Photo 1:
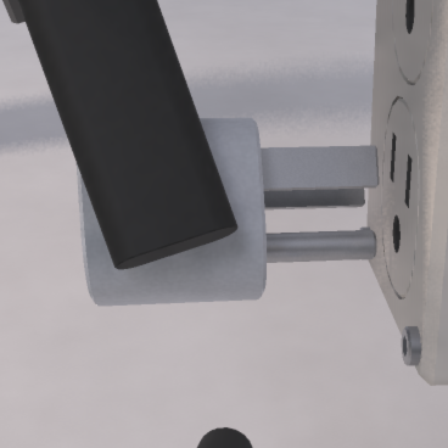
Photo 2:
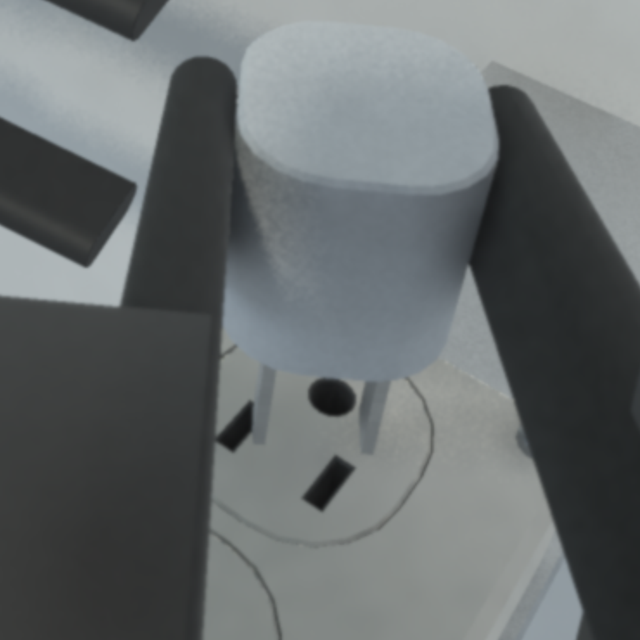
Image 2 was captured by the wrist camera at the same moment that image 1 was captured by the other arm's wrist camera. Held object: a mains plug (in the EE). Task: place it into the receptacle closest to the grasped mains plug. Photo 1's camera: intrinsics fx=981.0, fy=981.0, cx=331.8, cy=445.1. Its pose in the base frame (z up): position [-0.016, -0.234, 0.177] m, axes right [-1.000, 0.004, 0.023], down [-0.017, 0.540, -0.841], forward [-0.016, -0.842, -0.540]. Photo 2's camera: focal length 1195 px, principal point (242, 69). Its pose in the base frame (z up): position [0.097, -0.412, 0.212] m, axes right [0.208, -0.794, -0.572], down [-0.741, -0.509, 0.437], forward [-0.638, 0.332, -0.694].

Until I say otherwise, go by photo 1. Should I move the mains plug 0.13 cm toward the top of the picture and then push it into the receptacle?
Not yet. Twist the mains plug 32° clockwise, as seen from its back end. Then make that move, and slide it straight in.
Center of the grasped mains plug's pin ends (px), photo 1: (372, 208)
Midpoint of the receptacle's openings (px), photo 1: (398, 199)
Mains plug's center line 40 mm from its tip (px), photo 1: (125, 216)
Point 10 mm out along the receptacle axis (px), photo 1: (338, 201)
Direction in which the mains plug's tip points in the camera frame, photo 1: [0.99, -0.06, 0.14]
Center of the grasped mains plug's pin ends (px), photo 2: (312, 394)
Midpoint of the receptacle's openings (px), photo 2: (307, 426)
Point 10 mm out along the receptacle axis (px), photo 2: (318, 373)
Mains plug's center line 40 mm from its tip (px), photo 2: (358, 141)
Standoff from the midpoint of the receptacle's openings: 0.45 cm
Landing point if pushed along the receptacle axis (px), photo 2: (307, 417)
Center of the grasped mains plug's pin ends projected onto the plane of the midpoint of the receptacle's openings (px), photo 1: (399, 208)
